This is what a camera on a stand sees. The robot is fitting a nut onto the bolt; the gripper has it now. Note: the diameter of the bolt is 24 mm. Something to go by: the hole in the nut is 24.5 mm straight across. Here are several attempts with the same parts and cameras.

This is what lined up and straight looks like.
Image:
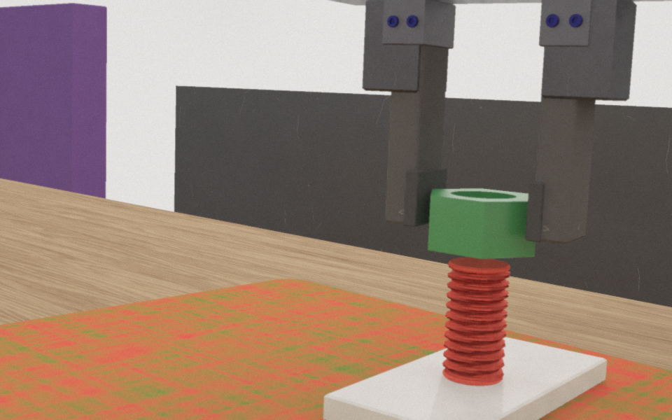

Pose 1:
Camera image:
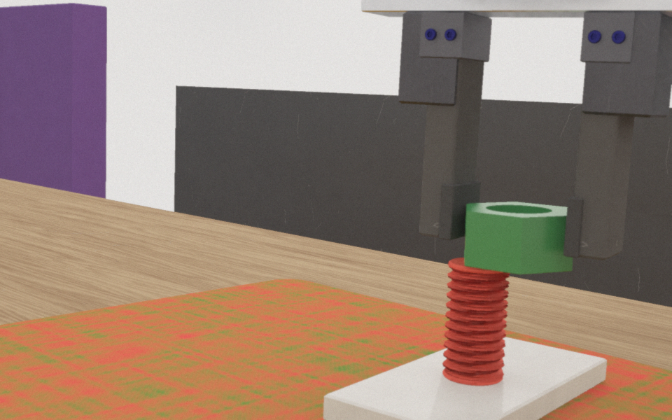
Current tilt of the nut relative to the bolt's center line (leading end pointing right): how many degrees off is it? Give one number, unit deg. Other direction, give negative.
1
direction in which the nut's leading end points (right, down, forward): [-0.02, 0.99, 0.14]

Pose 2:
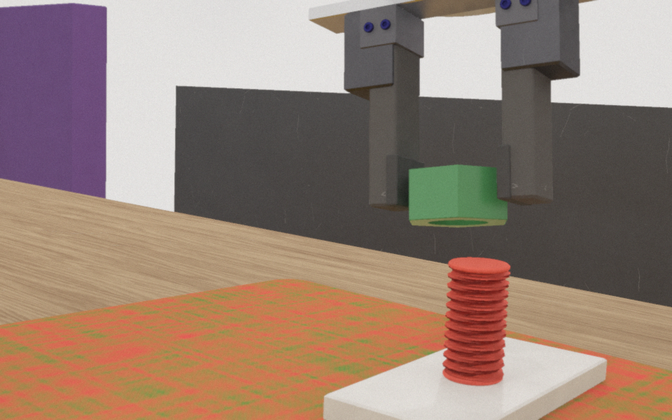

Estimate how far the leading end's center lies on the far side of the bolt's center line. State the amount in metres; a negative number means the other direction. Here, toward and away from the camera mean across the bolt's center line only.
0.0274

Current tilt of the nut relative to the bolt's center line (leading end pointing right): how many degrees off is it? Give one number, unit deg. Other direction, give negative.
4
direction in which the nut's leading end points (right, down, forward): [-0.01, 0.99, -0.10]

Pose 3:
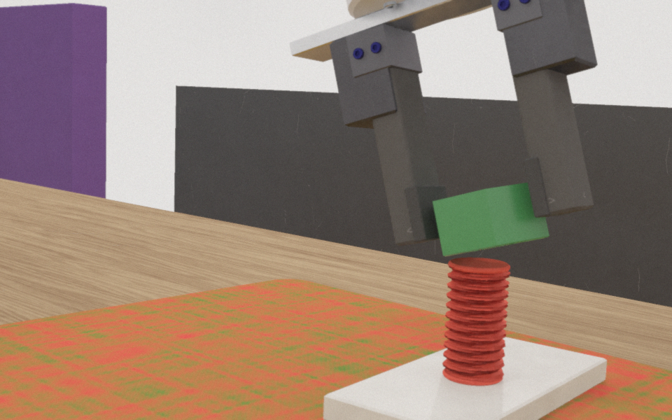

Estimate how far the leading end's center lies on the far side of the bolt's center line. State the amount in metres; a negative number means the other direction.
-0.0019

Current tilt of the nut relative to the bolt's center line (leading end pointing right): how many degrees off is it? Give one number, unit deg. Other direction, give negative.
15
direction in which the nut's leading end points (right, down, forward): [0.18, 0.98, -0.08]

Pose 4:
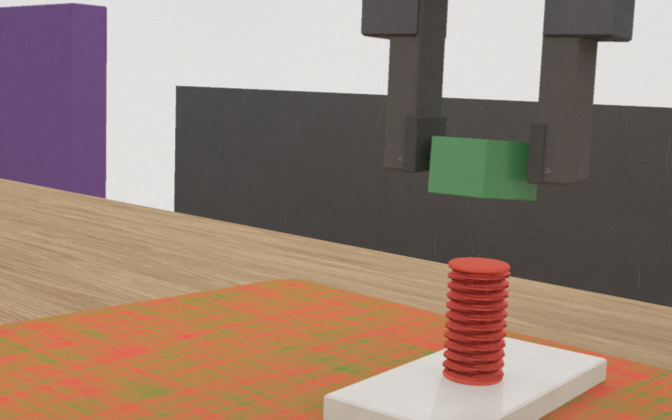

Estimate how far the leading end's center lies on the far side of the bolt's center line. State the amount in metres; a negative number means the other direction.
-0.0023

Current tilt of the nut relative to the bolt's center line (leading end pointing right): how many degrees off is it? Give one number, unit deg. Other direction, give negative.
-1
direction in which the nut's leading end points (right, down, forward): [-0.07, 0.99, 0.07]
